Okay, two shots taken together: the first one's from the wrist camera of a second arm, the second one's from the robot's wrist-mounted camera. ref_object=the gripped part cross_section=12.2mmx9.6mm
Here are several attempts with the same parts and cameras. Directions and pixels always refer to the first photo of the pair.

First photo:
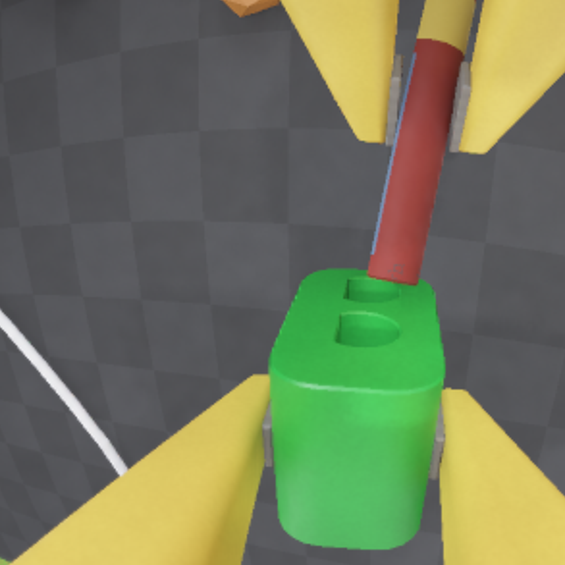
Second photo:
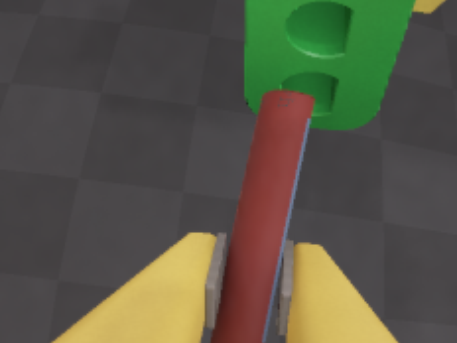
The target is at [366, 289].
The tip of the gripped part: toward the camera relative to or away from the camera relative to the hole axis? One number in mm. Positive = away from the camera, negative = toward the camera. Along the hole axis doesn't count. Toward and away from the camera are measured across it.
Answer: -0.3
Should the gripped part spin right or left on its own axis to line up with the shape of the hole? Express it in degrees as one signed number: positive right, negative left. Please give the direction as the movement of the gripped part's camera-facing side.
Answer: 1
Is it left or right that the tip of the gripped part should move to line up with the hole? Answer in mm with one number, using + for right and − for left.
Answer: -3.4
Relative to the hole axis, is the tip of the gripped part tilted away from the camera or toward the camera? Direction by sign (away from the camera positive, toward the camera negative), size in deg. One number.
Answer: -20
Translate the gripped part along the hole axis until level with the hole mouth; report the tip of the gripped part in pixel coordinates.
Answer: [384, 291]
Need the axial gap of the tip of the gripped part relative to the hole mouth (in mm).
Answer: 2.2

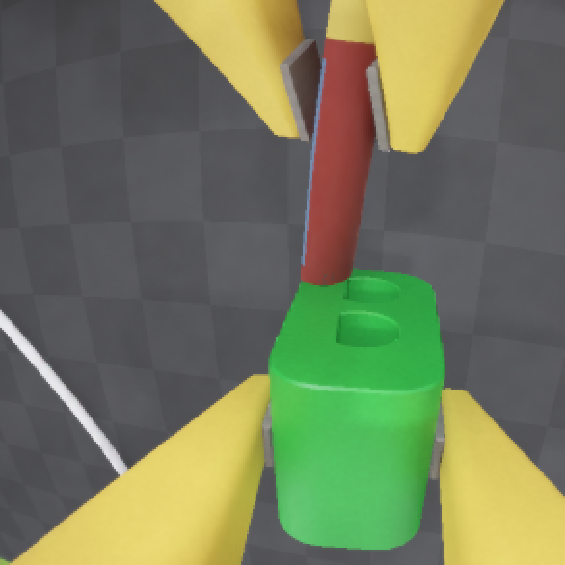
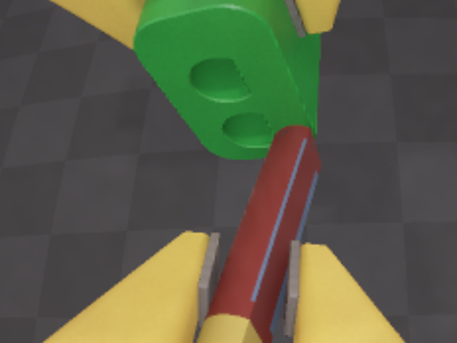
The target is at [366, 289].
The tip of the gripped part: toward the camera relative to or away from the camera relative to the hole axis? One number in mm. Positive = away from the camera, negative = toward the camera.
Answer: 5.6
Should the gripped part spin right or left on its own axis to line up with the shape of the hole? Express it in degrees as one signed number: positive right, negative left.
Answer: -2
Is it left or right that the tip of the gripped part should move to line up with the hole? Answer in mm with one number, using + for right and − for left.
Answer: 8.9
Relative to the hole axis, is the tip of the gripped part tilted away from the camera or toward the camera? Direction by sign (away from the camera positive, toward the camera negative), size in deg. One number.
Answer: 18
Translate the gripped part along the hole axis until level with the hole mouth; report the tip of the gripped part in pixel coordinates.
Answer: [321, 276]
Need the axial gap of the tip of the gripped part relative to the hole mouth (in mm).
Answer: 1.9

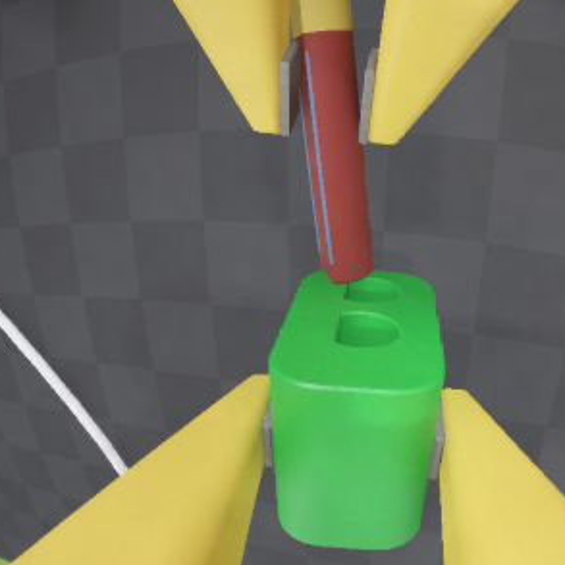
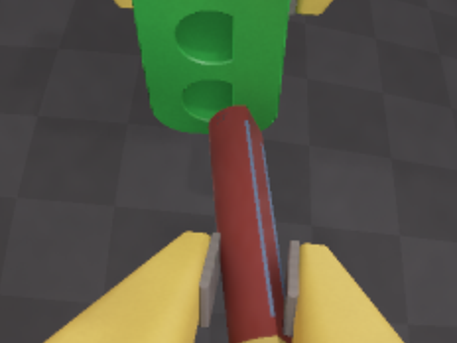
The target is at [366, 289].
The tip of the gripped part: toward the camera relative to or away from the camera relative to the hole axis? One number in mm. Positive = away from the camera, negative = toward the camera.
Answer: 5.7
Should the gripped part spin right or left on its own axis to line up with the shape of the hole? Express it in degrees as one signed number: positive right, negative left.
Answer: -20
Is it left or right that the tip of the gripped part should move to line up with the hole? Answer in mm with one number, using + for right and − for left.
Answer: 4.6
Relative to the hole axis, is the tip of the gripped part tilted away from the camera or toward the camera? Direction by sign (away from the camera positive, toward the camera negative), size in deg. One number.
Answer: 0
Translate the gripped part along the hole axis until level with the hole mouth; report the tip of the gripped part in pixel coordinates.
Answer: [343, 277]
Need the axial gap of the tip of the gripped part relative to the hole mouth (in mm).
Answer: 0.8

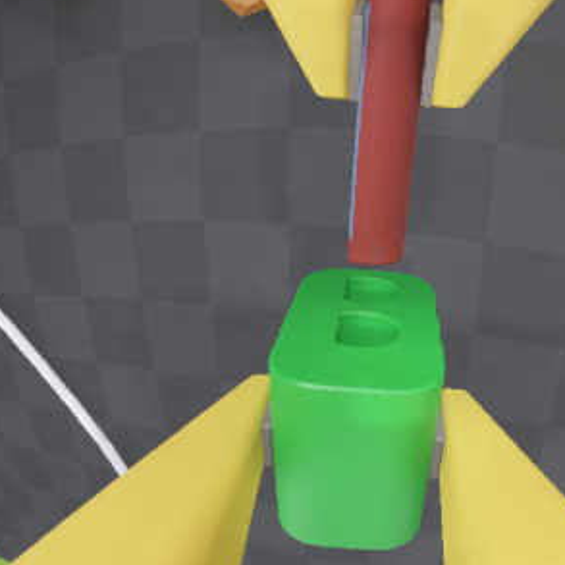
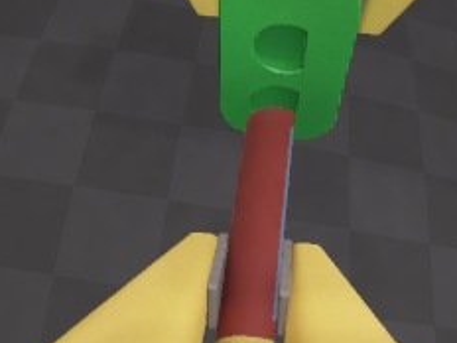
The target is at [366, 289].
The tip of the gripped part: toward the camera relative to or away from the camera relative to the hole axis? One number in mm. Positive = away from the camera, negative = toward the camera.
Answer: -3.1
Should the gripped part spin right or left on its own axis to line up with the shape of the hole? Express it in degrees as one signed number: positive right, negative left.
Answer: 0
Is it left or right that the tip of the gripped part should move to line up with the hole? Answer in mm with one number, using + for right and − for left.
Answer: 0.0
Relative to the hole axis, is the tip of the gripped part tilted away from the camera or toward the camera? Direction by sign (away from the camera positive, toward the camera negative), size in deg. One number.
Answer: 0
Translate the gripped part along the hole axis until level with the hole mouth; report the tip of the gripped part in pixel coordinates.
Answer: [366, 295]
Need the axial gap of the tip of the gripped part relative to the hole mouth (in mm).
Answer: 7.9

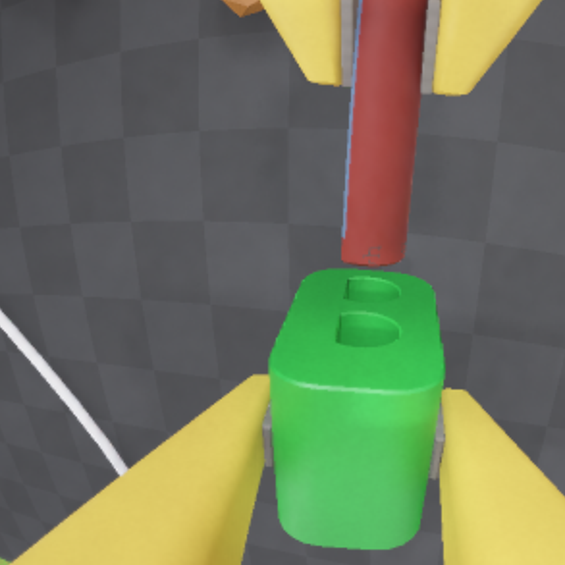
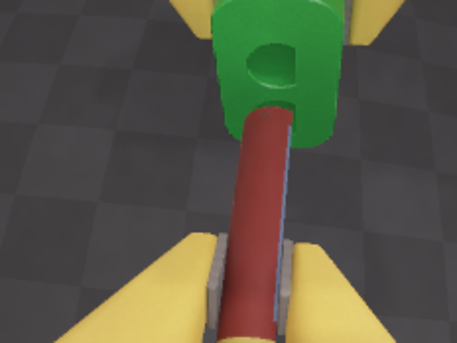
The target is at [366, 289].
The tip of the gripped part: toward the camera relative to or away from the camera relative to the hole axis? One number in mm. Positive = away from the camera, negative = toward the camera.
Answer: -10.6
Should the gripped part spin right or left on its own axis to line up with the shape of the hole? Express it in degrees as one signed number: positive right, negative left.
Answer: 5
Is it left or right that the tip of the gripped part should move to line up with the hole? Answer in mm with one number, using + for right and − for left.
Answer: 0.3
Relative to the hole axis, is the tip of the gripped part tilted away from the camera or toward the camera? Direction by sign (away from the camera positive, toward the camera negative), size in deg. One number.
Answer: 0
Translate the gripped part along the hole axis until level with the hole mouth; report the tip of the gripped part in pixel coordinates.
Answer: [363, 311]
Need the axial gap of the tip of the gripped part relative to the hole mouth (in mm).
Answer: 10.3

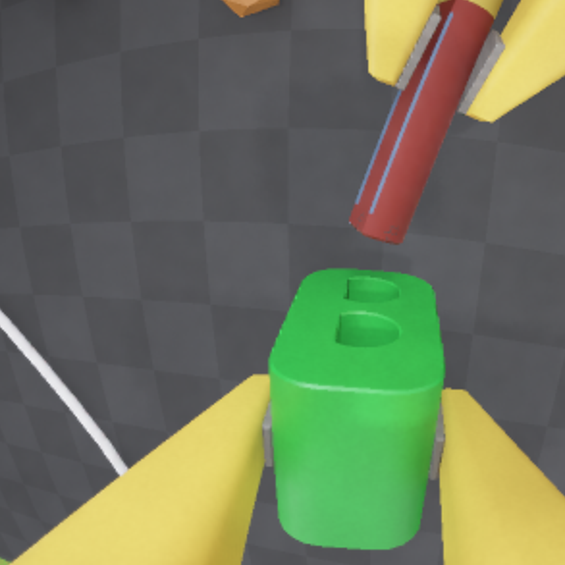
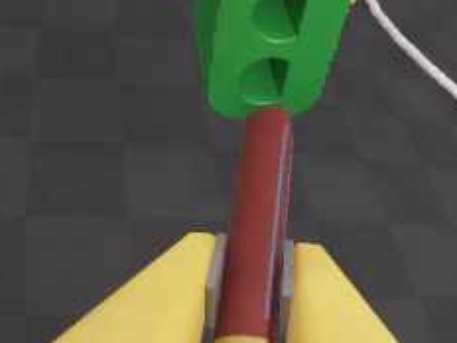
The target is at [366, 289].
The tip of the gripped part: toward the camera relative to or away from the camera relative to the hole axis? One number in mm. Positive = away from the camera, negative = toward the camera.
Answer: 3.2
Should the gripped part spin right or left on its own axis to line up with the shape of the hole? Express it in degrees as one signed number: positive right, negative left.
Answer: -18
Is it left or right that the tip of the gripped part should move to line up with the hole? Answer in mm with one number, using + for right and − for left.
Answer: 0.0
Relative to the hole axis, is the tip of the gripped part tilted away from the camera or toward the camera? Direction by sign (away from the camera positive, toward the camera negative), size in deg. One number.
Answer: -8
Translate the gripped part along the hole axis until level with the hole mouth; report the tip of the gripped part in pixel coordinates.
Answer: [367, 283]
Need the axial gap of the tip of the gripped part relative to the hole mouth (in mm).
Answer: 10.1
